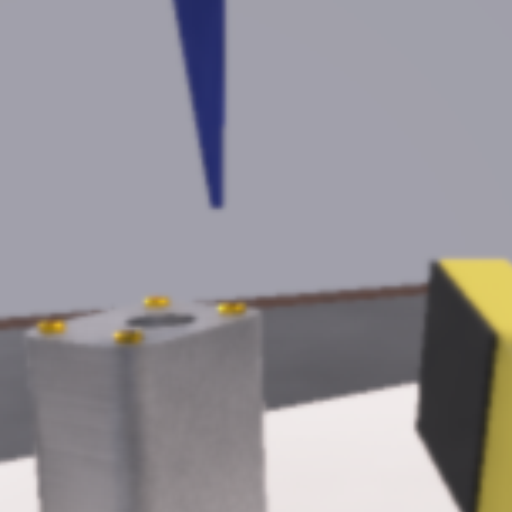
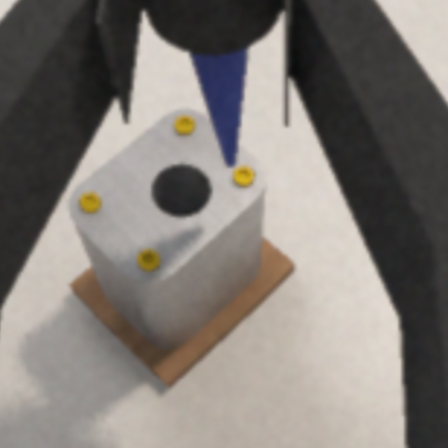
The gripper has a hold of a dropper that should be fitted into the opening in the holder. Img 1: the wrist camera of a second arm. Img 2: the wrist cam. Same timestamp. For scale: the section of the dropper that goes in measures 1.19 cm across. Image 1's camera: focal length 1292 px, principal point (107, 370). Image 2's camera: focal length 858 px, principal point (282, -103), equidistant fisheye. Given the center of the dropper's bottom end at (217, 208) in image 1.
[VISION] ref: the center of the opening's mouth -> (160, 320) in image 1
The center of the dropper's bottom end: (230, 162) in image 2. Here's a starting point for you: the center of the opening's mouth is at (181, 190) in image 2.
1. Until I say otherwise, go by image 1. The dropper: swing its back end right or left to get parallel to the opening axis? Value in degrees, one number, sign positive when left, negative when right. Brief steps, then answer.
Tip at (217, 208)
30 mm back along its center line: (202, 32)
If it were straight, that would be at (209, 32)
The difference has a component of 7.5 px left
At about 5.87 px/mm, that's 7.5 / 5.87 = 1.3 mm
Its back end leans asin(1.3 / 30) = 2° that way, so its tip points right
Final answer: -2

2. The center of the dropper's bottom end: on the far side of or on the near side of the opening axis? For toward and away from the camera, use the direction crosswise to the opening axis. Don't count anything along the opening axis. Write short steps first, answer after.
Image 1: tip at (217, 208), opening at (160, 320)
Image 2: tip at (230, 162), opening at (181, 190)
Let g be the gap along the axis, d the offset away from image 1's camera, and s the offset to the right in image 1
s ≈ 11.1 mm
In image 1 it looks 19.2 mm out along the axis: 0.98 g + 0.18 d = 19.2
In image 2 it looks 4.3 mm out along the axis: 0.43 g + 0.88 d - 0.2 s = 4.3
Solving: g = 20.0 mm, d = -2.4 mm
Final answer: Near side
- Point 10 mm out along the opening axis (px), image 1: (157, 266)
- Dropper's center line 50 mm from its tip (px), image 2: (214, 5)
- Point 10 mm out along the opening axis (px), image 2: (178, 170)
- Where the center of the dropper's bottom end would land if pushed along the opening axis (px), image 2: (231, 204)
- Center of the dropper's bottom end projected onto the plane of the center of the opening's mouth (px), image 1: (222, 320)
